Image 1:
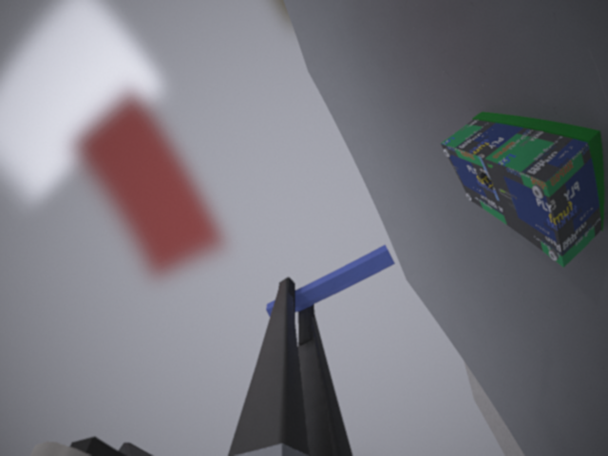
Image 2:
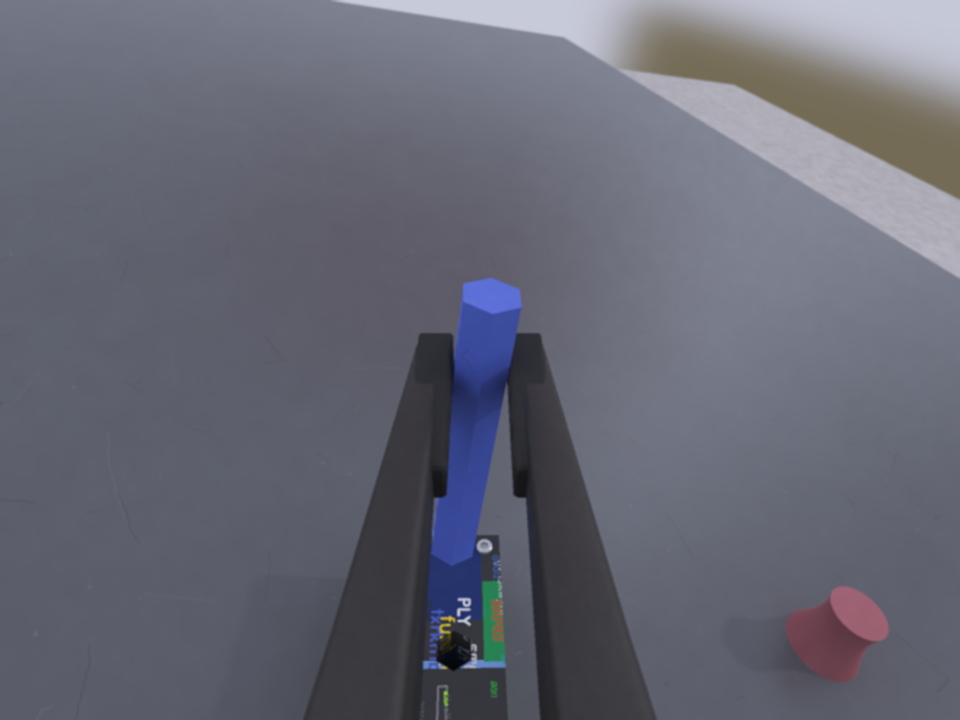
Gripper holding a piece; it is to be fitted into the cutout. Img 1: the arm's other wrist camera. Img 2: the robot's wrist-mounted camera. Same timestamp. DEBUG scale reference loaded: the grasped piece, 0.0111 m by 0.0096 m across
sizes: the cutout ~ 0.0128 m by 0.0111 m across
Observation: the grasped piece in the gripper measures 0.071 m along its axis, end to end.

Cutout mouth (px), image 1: (486, 180)
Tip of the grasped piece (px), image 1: (390, 254)
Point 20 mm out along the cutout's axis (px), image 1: (458, 201)
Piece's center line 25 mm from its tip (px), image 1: (346, 276)
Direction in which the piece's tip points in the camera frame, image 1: [0.86, -0.47, -0.20]
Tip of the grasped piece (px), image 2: (452, 545)
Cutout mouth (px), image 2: (453, 650)
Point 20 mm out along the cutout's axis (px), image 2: (452, 618)
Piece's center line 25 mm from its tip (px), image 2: (463, 476)
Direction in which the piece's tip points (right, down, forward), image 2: [-0.12, 0.78, 0.62]
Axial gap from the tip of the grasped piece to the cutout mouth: 65 mm
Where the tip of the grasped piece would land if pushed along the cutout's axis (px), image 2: (458, 667)
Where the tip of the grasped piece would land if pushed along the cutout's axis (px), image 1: (491, 180)
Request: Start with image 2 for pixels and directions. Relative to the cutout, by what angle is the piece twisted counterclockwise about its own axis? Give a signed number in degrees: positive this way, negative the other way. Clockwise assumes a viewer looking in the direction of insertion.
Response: -1
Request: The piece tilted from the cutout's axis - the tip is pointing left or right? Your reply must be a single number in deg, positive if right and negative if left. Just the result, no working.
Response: -7
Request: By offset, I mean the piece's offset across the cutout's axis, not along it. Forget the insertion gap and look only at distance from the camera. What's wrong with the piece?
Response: Too close to the camera.
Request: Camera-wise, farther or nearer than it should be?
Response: Nearer
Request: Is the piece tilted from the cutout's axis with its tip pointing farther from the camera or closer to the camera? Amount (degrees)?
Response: 0 degrees
